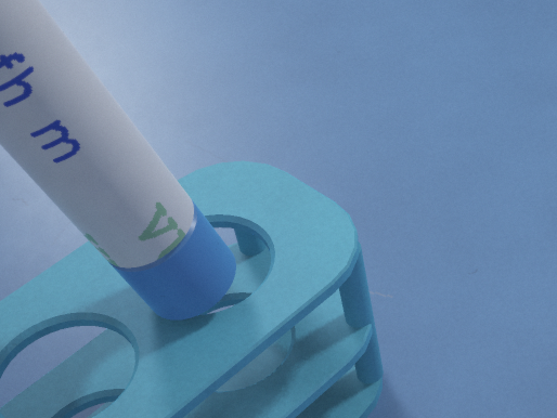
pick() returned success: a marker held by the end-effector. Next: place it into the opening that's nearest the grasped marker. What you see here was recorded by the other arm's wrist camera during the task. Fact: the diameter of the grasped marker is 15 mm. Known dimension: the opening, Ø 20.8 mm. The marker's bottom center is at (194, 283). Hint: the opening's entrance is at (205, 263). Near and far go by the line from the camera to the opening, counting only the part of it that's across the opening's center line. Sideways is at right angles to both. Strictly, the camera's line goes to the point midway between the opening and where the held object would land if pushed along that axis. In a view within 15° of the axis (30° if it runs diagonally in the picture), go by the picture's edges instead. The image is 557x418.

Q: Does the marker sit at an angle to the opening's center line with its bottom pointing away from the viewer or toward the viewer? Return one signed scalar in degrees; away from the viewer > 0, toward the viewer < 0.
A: 0
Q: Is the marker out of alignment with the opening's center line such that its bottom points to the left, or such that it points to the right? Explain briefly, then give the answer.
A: Bottom at (194, 283)
30 mm back along its center line: (91, 160)
If it were straight, that would be at (145, 138)
The difference has a component of 58.0 px to the left
At about 7.59 px/mm, that's 58.0 / 7.59 = 7.6 mm
Its top leans asin(7.6 / 30) = 15° that way, so its bottom points to the right
So: Right
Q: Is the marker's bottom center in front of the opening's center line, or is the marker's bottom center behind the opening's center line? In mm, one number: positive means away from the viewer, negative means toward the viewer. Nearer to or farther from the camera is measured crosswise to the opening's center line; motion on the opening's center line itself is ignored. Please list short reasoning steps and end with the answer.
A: Bottom at (194, 283), opening at (205, 263)
Gap along the axis ≈ 1.8 mm
Pushed straight in, it lands at (197, 290)
Its miss has a component of 24.1 px toward the viewer
Scale that way ≈ 4.42 px/mm
Offset = 24.1 / 4.42 = 5.5 mm
So: -5.5
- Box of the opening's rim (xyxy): [140, 218, 269, 311]
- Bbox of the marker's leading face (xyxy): [156, 250, 233, 317]
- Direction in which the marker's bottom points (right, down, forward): [0.26, 0.59, 0.77]
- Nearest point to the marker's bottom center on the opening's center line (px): (203, 255)
